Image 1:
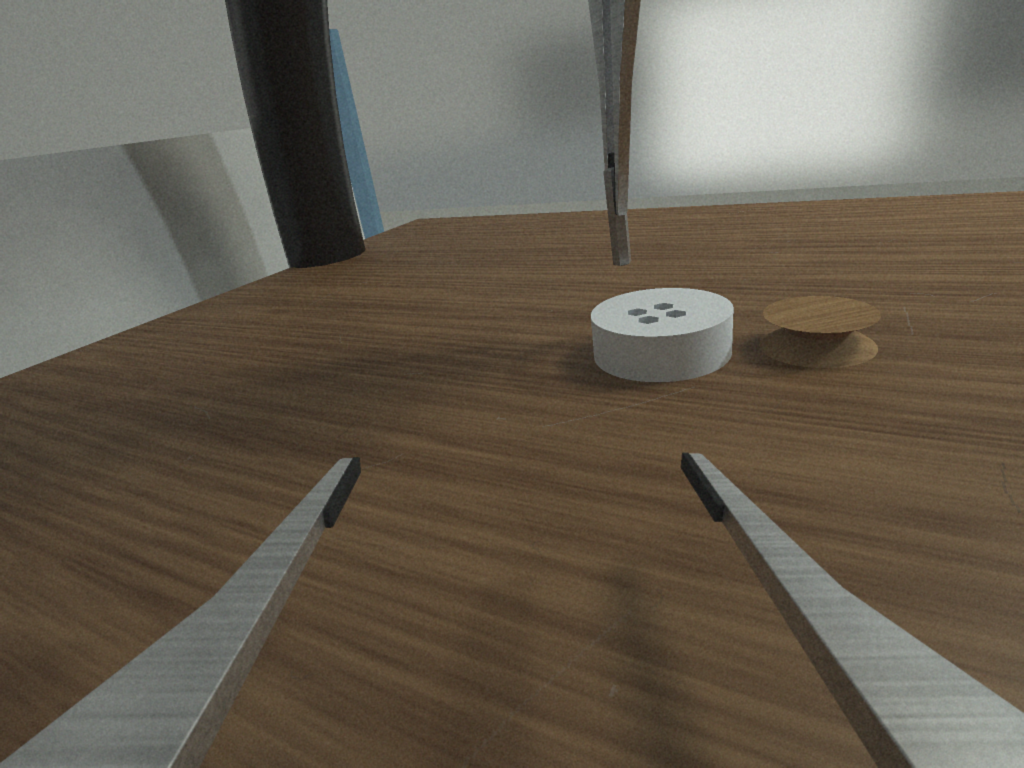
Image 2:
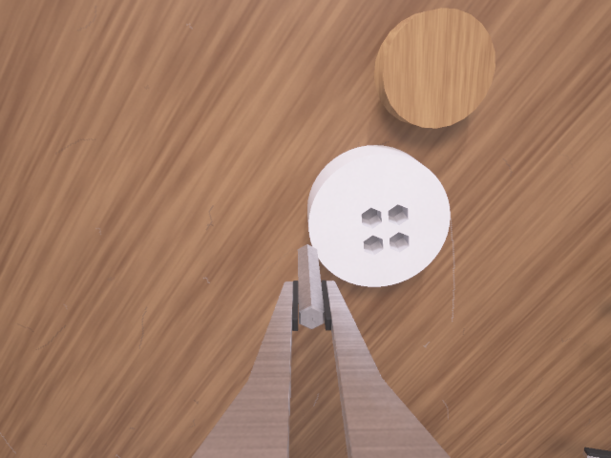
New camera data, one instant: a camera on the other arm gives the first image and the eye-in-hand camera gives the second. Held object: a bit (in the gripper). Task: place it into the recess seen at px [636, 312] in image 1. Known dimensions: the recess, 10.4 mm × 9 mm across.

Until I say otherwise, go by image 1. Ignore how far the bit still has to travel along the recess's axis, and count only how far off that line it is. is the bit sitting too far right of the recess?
no

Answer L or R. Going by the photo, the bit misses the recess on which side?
L

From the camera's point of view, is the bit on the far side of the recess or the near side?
The far side

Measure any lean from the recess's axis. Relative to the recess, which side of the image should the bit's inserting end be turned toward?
Left

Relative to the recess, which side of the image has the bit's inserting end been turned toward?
Right

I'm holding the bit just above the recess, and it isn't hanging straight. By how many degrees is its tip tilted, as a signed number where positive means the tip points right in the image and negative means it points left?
2.5°
